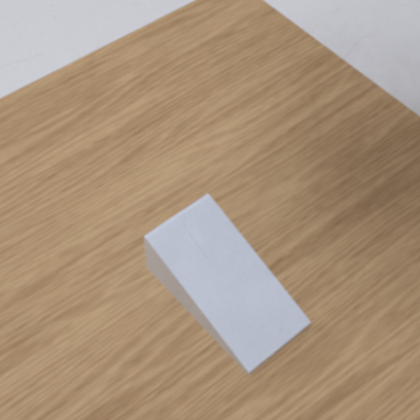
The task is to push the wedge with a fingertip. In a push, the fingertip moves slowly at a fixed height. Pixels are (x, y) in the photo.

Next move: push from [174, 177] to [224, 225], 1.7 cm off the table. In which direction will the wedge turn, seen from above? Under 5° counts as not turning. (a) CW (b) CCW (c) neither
a
